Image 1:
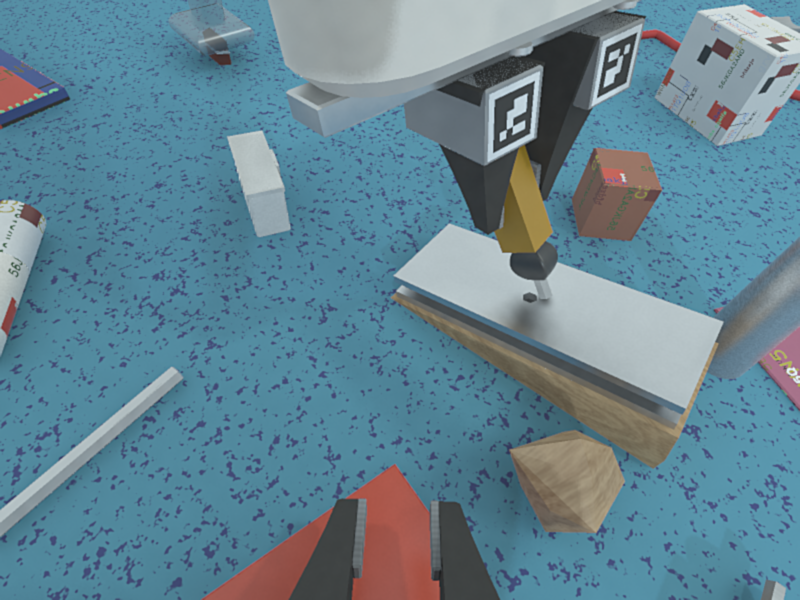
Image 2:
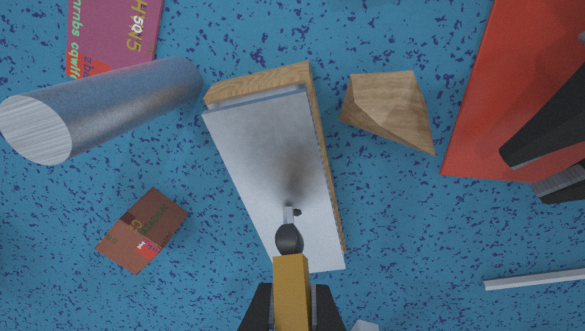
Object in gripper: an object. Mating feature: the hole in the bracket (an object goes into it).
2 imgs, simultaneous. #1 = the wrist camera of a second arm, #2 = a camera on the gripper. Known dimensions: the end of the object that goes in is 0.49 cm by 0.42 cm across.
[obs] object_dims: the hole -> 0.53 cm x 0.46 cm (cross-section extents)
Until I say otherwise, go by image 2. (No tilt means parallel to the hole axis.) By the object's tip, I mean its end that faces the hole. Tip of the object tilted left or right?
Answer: Left
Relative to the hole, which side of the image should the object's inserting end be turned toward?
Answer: Right
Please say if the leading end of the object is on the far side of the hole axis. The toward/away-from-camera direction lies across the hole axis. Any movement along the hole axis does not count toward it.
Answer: no
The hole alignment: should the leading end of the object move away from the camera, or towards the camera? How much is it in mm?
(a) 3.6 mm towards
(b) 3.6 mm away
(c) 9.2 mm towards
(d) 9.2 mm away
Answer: b
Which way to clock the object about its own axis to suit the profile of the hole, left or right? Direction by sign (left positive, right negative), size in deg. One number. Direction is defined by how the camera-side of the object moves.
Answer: 0.7
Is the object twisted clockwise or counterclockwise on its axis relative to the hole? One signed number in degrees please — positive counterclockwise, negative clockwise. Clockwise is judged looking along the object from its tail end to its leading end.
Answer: -0.7
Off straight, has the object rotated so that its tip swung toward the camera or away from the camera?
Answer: Toward the camera
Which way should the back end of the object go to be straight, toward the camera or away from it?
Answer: Toward the camera, by 23.8°.
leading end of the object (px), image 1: [546, 295]
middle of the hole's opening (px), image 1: [529, 297]
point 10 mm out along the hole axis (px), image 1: [532, 276]
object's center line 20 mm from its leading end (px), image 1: [528, 245]
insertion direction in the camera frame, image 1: [0.11, 0.70, 0.71]
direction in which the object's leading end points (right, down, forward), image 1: [0.42, 0.80, 0.43]
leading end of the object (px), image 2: [287, 208]
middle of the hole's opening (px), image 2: [296, 212]
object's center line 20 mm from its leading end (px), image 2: [290, 255]
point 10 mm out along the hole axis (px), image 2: [295, 230]
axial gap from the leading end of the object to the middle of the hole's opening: 1.1 mm
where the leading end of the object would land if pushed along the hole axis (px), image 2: [288, 206]
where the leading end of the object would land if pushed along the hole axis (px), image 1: [545, 297]
